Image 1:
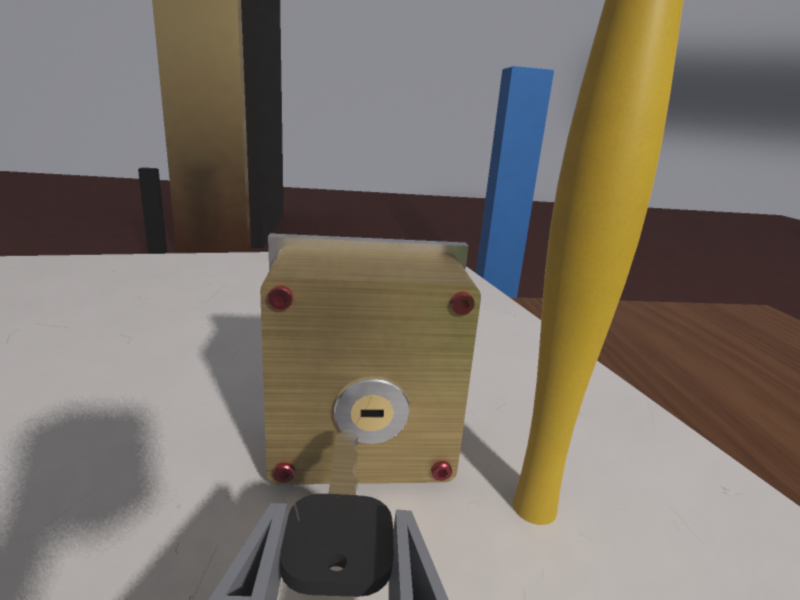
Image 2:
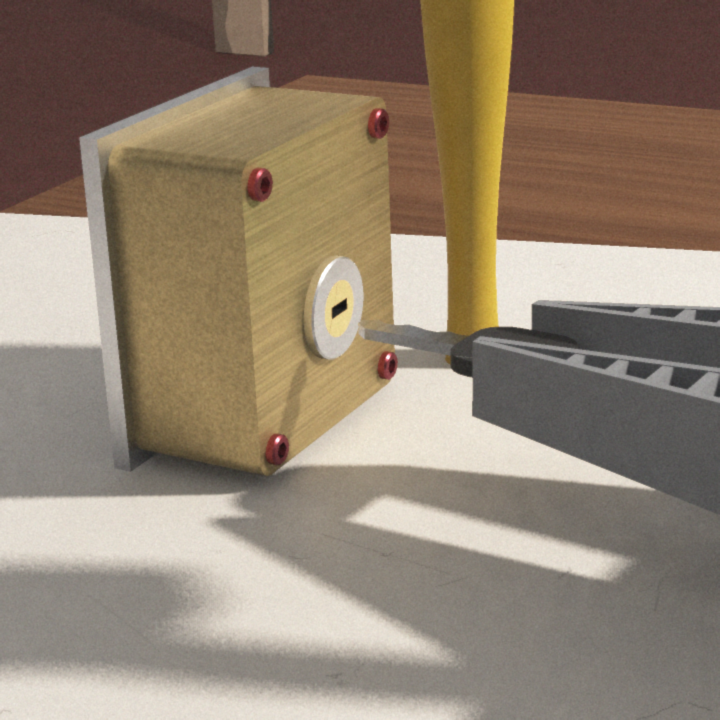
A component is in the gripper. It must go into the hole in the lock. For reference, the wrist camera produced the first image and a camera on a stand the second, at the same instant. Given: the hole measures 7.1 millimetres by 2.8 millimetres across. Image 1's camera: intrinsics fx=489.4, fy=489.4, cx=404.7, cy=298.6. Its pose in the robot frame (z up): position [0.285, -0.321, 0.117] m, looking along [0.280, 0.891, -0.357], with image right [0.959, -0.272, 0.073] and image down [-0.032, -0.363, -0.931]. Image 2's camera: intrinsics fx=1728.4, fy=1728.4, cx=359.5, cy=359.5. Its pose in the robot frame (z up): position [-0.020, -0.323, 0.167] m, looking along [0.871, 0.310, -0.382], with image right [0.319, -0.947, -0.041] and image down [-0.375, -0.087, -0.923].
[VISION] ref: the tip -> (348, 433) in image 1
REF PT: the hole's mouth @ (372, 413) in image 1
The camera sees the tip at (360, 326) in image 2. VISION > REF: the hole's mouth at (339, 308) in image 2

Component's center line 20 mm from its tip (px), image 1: (344, 483)
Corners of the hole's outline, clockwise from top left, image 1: (360, 409), (384, 409), (383, 417), (360, 417)
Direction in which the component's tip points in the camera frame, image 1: [-0.05, -0.36, 0.93]
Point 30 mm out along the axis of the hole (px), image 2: (461, 327)
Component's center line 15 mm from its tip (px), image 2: (421, 338)
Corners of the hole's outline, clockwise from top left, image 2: (331, 307), (346, 297), (347, 309), (331, 319)
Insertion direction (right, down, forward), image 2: [-0.88, -0.15, 0.46]
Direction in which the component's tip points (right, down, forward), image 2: [-0.85, -0.17, 0.50]
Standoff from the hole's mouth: 9.3 mm
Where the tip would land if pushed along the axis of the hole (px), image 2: (323, 320)
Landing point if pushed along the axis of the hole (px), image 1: (348, 414)

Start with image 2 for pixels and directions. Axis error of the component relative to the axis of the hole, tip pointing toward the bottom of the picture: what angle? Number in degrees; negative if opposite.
-1.2

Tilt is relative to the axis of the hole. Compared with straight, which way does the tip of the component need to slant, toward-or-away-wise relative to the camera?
Toward the camera

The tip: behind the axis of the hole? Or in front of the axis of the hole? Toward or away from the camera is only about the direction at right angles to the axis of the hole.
In front

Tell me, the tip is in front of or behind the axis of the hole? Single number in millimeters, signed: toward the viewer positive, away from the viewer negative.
+6.3

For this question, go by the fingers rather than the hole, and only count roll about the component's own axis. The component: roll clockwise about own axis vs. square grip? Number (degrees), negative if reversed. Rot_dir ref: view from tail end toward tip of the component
0.0

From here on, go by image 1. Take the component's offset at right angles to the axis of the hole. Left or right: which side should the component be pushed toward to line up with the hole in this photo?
right

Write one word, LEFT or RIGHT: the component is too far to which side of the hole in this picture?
LEFT

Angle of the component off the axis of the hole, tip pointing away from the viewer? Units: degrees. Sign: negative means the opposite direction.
+0.2
